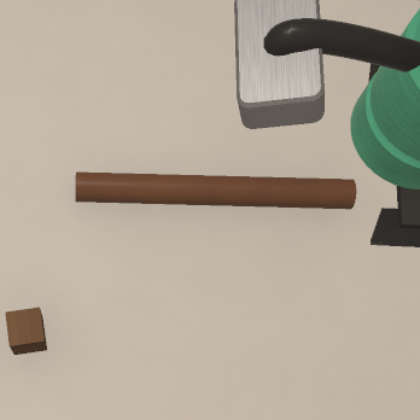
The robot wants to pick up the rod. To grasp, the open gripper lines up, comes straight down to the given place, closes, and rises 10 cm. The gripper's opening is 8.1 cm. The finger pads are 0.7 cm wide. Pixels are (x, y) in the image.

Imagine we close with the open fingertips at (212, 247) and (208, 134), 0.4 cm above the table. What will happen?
It's held firmly, and lifts cleanly.
